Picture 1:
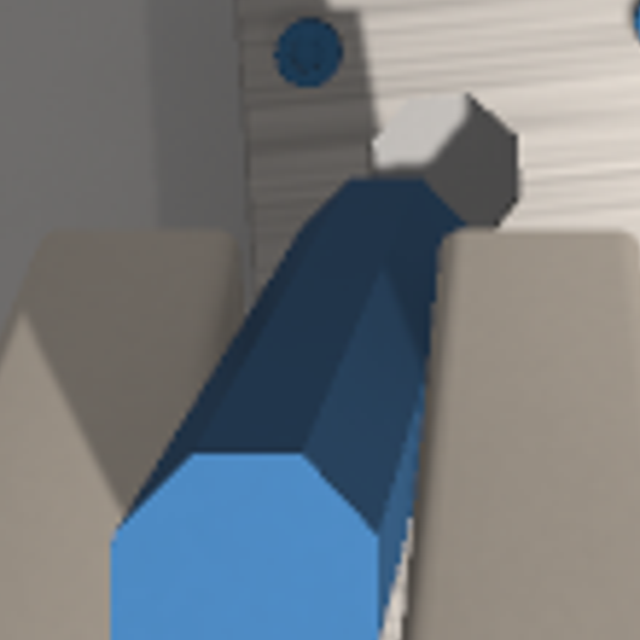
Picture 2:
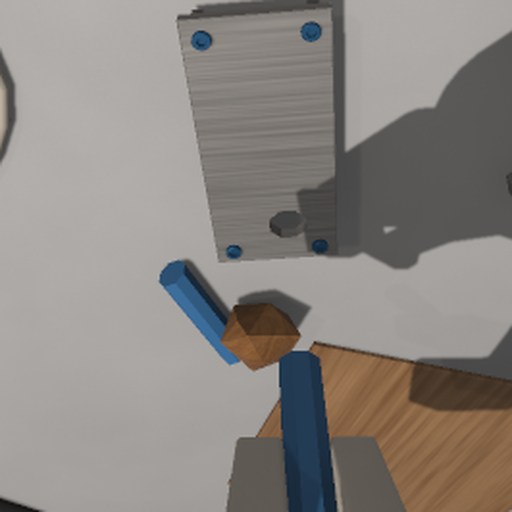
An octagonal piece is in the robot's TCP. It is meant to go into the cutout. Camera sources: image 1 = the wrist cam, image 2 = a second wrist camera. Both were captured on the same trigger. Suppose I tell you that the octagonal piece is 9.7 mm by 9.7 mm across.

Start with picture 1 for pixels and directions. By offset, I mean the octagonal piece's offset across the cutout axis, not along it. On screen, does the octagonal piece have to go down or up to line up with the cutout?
Down
